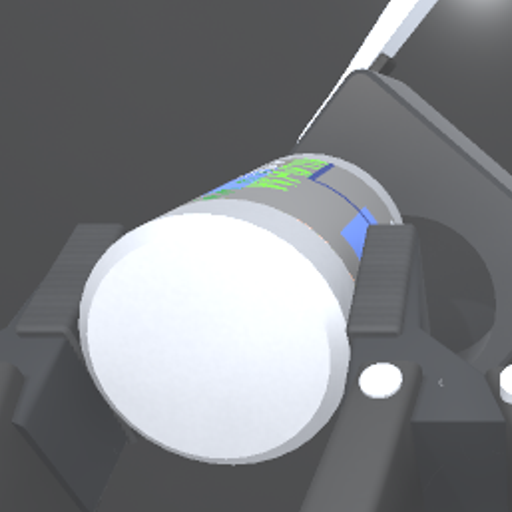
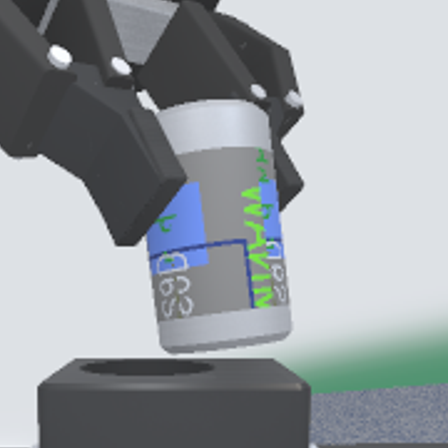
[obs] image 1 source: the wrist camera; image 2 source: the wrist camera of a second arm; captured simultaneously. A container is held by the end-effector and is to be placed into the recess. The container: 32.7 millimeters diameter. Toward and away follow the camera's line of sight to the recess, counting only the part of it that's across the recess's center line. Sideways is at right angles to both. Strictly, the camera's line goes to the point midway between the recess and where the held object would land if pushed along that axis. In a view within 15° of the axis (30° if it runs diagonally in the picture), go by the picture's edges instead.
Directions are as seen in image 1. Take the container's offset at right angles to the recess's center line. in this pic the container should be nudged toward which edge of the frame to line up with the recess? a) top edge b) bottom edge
b

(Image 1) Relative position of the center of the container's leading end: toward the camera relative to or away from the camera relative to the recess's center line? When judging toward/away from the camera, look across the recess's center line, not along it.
Away

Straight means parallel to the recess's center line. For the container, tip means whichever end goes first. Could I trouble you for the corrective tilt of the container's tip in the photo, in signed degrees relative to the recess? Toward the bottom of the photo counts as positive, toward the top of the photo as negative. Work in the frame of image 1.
+8.0°

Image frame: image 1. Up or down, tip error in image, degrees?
Up 8.0°
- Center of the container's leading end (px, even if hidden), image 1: [319, 241]
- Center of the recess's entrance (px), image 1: [408, 303]
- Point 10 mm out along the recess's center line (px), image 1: [397, 314]
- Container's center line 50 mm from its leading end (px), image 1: [223, 338]
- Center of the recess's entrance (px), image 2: [147, 366]
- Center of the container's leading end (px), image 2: [226, 346]
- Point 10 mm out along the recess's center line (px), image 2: [147, 326]
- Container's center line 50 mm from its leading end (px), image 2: [201, 140]
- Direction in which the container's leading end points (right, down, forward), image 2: [0.13, 0.99, 0.08]
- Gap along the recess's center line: 5.1 mm
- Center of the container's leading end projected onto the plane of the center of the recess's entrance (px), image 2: [226, 366]
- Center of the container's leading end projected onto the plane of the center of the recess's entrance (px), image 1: [328, 238]
